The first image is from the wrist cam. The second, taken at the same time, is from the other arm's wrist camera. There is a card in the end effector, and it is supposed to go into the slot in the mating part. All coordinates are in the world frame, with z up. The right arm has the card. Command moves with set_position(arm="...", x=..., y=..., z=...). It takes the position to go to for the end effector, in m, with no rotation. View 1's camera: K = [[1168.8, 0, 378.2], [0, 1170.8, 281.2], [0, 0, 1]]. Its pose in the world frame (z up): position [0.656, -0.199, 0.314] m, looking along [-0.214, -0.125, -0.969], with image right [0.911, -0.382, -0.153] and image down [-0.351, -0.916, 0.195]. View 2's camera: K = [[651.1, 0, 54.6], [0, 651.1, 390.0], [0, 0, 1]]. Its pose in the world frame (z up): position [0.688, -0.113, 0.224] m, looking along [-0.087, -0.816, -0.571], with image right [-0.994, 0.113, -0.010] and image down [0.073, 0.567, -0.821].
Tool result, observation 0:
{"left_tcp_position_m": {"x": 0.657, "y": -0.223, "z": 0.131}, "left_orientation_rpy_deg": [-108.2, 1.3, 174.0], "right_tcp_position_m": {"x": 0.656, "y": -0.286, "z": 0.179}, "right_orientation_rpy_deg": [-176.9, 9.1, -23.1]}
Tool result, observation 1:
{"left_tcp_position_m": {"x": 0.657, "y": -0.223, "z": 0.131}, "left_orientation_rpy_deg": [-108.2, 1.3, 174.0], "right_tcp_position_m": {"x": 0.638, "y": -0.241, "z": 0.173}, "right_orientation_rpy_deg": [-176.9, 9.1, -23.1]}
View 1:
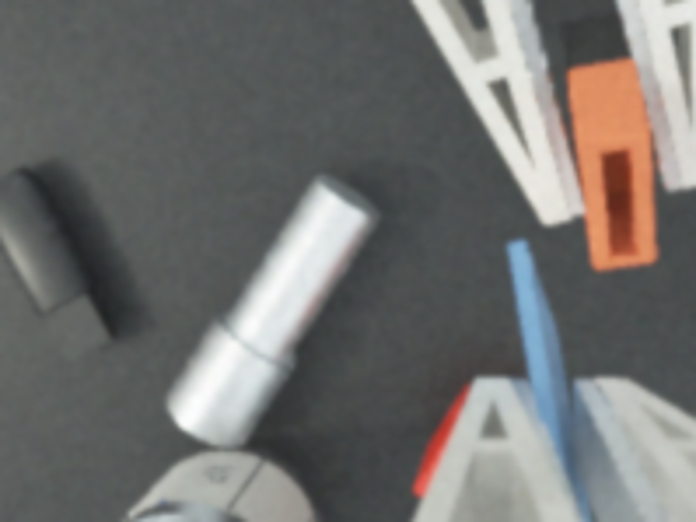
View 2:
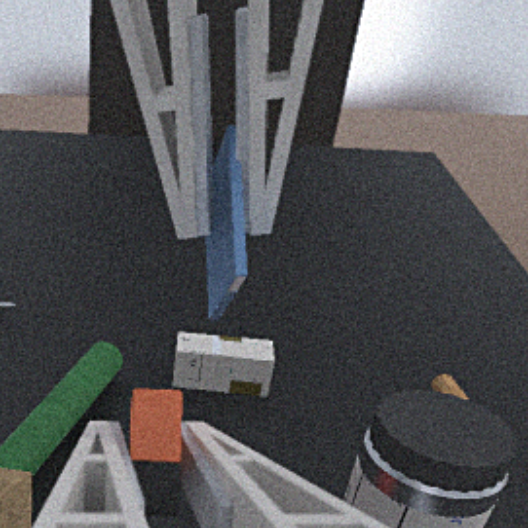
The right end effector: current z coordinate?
0.173 m

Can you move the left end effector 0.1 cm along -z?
set_position(arm="left", x=0.657, y=-0.223, z=0.130)
